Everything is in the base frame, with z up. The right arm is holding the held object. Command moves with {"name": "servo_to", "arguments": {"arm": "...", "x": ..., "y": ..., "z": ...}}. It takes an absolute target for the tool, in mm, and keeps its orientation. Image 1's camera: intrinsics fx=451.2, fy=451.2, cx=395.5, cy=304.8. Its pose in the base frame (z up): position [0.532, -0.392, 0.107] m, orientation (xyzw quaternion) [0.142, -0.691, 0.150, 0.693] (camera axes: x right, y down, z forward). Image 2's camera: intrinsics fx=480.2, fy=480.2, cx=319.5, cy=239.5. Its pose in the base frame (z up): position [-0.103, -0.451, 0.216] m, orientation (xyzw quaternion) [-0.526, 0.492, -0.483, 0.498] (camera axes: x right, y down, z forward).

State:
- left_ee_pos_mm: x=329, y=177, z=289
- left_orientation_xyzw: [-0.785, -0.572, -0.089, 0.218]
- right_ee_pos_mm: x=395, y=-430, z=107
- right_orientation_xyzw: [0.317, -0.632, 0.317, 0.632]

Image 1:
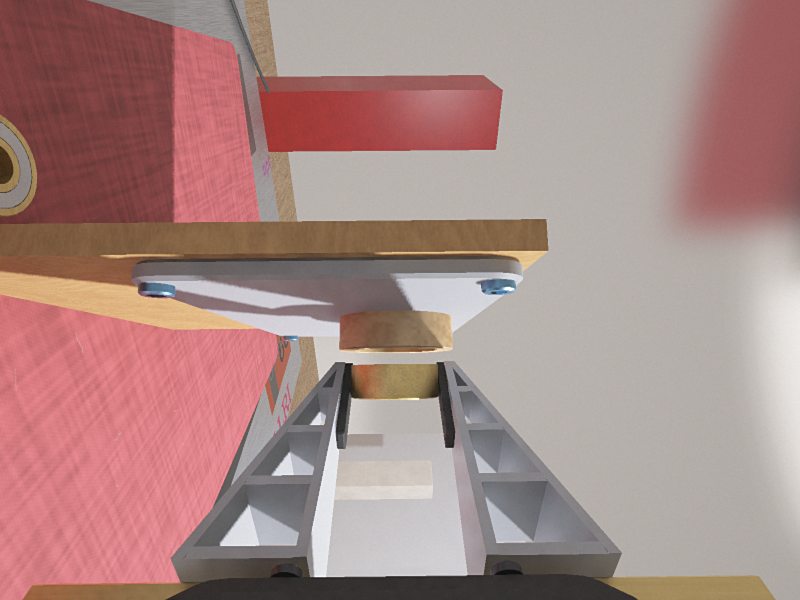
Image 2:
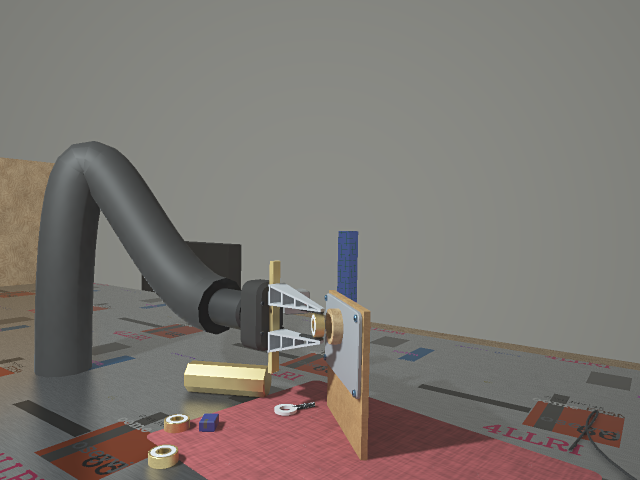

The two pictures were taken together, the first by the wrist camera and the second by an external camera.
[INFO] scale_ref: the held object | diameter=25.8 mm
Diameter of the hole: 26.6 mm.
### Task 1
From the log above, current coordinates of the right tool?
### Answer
x=395, y=-430, z=107

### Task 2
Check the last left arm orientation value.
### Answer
[-0.785, -0.572, -0.089, 0.218]
